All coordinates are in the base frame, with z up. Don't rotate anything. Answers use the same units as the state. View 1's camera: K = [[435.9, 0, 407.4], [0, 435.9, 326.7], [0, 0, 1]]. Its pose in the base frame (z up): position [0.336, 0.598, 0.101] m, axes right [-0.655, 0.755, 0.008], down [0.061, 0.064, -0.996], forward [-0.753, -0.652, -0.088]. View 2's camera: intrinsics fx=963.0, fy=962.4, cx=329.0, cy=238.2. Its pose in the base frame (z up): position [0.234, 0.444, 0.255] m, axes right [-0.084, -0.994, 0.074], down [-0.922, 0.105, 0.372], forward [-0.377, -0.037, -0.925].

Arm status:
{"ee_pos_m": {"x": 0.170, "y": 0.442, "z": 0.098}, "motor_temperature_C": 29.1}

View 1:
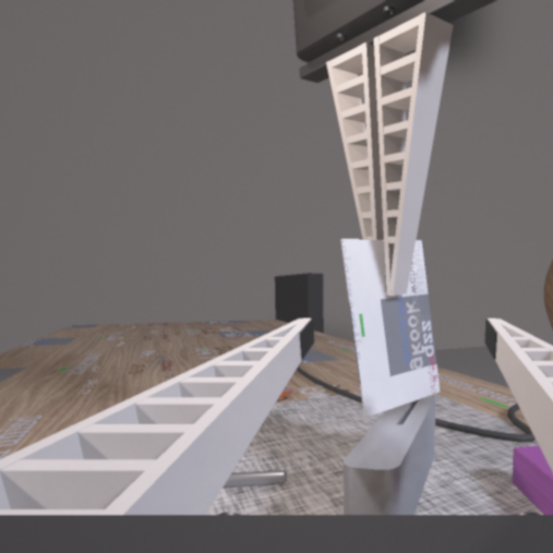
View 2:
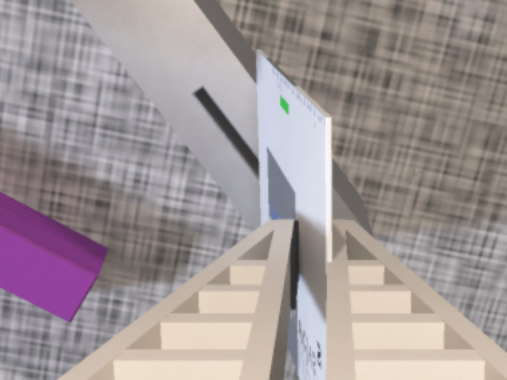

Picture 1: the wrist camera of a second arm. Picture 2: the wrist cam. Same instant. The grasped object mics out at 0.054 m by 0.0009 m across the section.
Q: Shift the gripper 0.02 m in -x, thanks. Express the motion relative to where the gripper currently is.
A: {"x": -0.020, "y": 0.000, "z": 0.000}
